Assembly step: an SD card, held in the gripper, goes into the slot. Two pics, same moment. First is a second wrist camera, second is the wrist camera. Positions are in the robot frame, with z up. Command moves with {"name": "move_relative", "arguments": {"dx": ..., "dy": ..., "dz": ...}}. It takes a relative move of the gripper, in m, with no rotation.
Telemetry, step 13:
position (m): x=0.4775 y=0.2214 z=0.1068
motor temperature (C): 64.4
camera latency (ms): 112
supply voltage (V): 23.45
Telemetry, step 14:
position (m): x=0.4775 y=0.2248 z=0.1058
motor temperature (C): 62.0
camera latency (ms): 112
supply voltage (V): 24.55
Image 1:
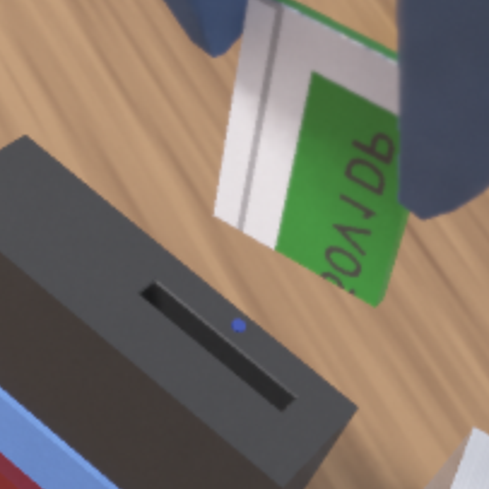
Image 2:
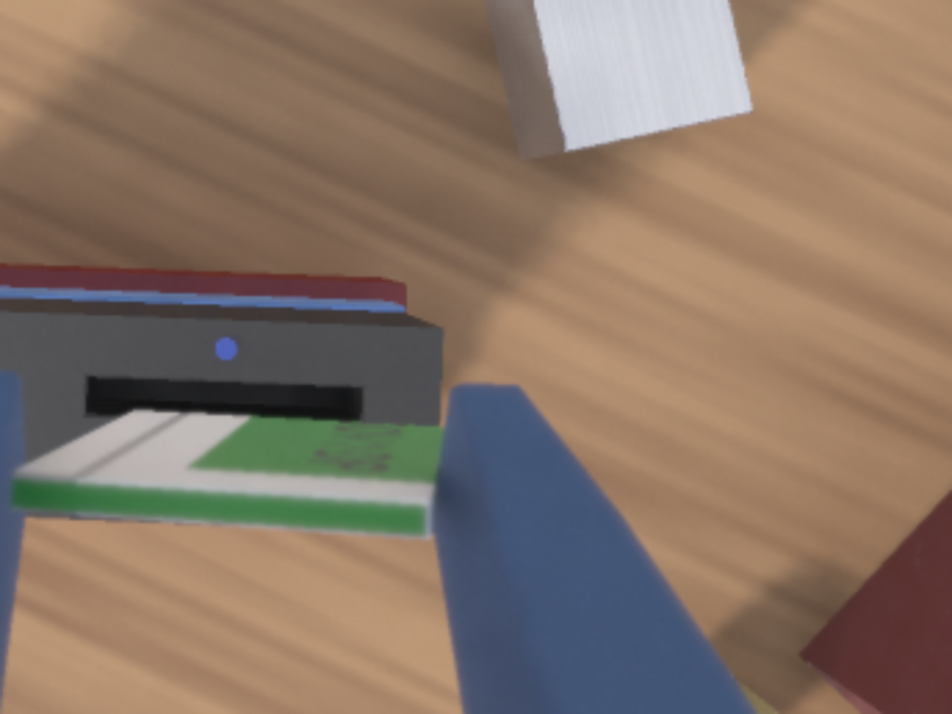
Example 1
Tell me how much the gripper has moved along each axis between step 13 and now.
x=0.0000 y=0.0034 z=-0.0010

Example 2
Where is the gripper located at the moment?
x=0.4775 y=0.2248 z=0.1058
